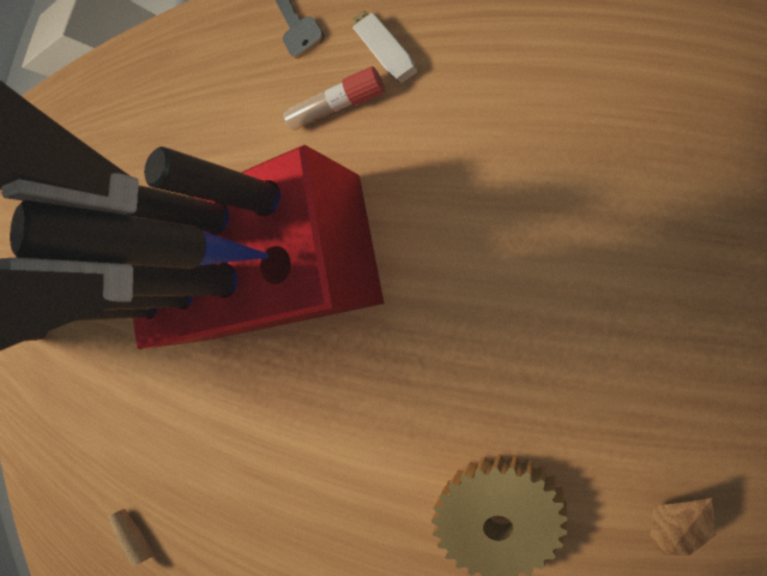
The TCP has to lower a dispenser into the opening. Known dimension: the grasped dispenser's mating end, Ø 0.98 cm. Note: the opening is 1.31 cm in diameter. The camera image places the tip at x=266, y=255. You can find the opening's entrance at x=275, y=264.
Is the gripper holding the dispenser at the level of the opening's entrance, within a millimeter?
No
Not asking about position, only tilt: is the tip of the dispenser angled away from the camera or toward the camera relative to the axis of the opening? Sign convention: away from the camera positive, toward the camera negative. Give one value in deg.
0
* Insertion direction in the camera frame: [0.37, 0.01, 0.93]
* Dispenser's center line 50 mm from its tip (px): x=139, y=241
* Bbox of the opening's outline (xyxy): [260, 245, 290, 284]
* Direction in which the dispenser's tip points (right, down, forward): [0.38, 0.01, 0.93]
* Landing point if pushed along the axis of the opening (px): x=279, y=257
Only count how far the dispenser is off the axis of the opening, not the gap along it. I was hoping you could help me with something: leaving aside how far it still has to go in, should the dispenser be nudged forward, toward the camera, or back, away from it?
back
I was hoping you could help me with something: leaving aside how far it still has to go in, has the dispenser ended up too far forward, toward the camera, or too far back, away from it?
forward
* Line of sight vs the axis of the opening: 36°
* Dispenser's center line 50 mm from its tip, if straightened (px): x=140, y=241
